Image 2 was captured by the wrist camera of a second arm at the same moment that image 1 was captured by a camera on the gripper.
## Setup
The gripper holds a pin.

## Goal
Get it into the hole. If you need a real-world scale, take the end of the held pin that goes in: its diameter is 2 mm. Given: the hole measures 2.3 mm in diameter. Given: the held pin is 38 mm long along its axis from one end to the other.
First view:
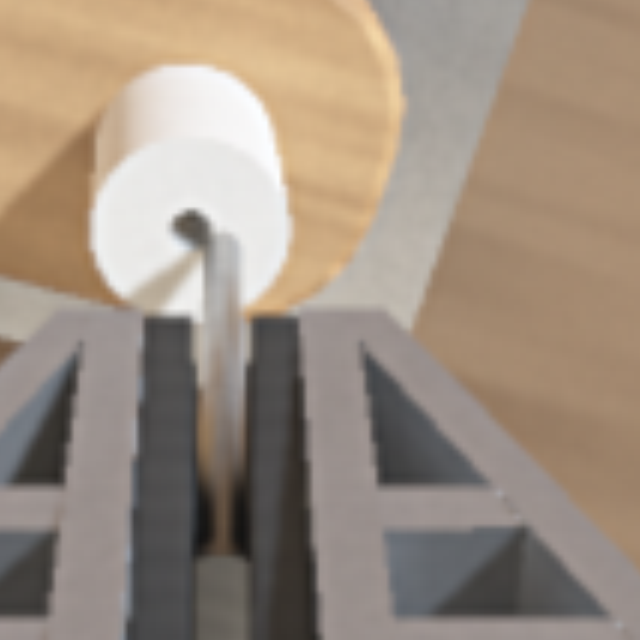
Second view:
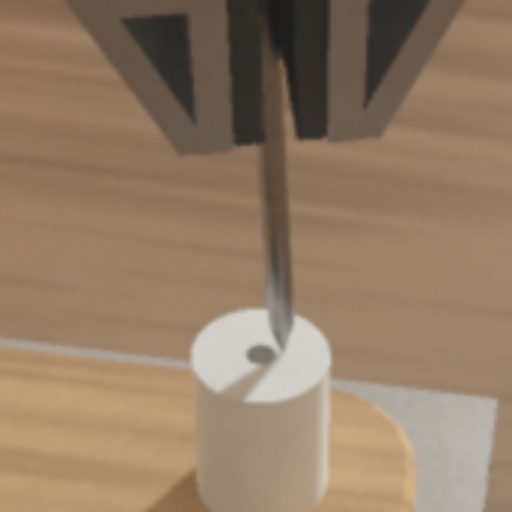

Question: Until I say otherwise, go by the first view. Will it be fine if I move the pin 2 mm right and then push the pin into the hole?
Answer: No. That move goes the wrong way. Tilt the pin's back end 3 deg right, pivoting on its tip. Shift the pin 2 mm left. Then slide it straight in.
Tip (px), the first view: (223, 230)
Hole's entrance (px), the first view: (190, 230)
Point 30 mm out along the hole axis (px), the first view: (212, 493)
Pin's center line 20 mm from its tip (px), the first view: (221, 395)
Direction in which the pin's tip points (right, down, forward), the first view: [0.00, -0.46, 0.89]
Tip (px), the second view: (283, 351)
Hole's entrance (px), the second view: (260, 354)
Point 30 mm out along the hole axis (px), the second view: (257, 14)
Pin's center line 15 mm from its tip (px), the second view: (274, 197)
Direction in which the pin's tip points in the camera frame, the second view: [-0.02, 0.70, 0.72]
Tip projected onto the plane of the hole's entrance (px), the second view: (283, 352)
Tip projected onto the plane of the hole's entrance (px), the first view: (222, 229)
